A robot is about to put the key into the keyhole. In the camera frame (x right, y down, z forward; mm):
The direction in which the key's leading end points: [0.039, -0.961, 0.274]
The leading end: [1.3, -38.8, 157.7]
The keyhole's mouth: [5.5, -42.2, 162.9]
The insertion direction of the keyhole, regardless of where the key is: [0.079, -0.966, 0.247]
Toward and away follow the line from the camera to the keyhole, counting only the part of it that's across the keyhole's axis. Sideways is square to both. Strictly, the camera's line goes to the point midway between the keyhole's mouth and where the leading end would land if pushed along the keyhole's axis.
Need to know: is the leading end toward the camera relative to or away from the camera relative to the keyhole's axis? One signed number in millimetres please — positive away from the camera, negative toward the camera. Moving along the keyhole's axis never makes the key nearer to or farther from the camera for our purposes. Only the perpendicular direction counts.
-4.1
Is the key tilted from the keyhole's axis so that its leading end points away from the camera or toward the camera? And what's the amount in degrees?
Away, 2°
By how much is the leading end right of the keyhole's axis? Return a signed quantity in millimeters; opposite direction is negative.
-3.9
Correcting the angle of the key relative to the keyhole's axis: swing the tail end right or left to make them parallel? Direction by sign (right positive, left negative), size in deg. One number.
-2
